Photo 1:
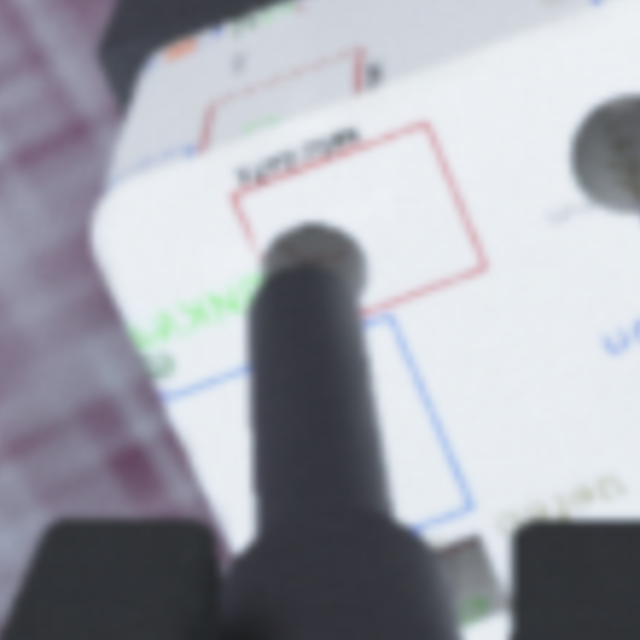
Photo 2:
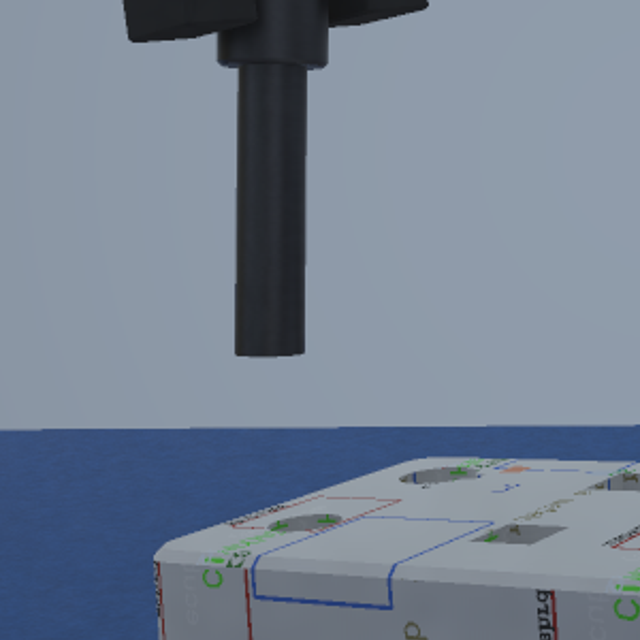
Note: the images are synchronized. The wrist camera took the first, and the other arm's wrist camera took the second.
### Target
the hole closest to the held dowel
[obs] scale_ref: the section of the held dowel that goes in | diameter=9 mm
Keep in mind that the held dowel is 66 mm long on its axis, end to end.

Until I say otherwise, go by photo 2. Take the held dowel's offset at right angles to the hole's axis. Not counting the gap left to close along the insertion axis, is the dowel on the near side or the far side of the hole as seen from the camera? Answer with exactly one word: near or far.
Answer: far
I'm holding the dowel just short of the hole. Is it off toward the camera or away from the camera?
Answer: It's off away from the camera.
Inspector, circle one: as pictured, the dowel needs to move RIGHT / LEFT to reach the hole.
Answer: Right
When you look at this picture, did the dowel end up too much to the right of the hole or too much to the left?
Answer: left
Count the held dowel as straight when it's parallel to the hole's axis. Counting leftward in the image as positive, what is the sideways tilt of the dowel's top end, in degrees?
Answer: -5°
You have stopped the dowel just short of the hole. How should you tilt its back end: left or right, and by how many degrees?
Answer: Left, 5°
